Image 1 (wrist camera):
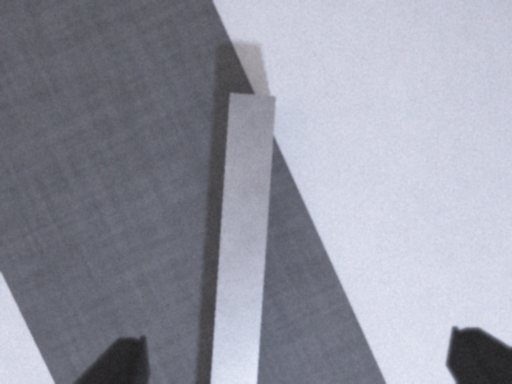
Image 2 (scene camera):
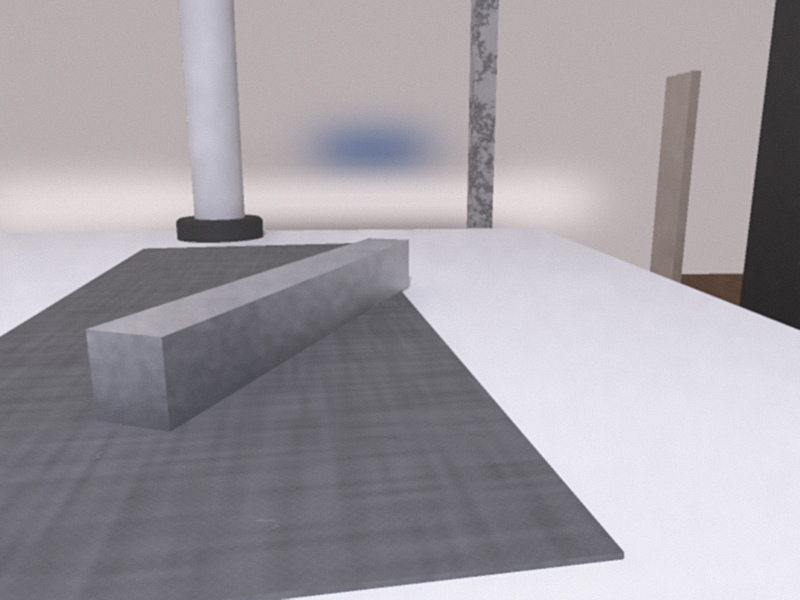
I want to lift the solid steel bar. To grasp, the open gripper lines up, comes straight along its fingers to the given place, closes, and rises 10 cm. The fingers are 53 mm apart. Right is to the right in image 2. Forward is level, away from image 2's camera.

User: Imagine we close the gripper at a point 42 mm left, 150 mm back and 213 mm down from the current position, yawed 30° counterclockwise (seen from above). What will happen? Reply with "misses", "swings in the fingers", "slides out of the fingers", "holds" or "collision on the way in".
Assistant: slides out of the fingers
